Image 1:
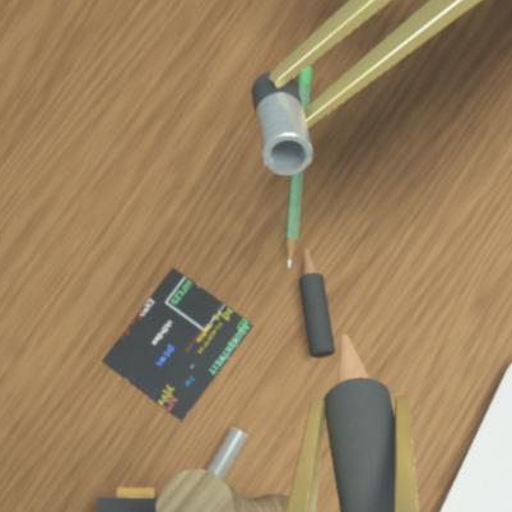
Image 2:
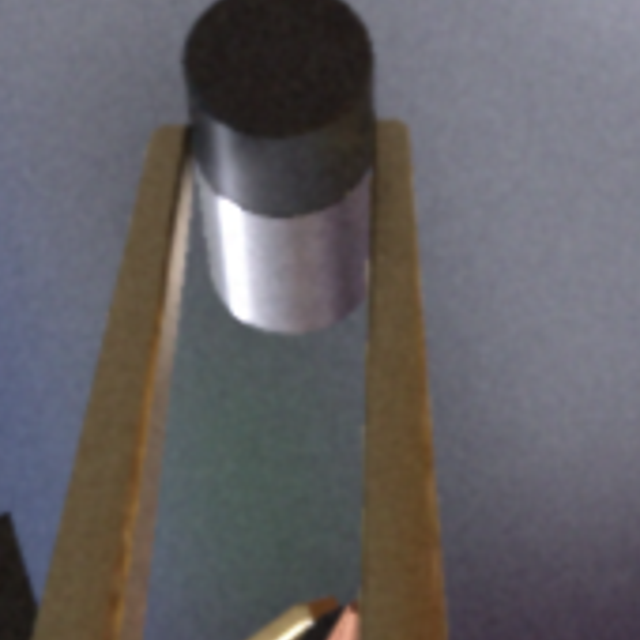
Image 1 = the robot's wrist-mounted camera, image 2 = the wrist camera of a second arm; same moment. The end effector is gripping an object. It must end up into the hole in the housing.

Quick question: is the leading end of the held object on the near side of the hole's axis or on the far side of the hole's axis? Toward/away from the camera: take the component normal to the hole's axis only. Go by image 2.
Near side
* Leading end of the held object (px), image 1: (344, 336)
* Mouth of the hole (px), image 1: (287, 155)
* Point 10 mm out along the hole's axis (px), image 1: (292, 179)
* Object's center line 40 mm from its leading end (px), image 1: (372, 482)
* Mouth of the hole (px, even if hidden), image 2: (295, 260)
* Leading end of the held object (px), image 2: (358, 607)
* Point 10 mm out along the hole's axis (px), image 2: (300, 319)
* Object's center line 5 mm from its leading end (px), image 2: (358, 624)
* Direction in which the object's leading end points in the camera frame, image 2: [0.01, -0.51, -0.86]
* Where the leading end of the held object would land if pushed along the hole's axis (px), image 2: (340, 299)
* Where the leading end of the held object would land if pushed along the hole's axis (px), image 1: (305, 160)

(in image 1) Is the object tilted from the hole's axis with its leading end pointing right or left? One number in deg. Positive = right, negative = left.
1

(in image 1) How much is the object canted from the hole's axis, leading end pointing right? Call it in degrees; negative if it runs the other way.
1
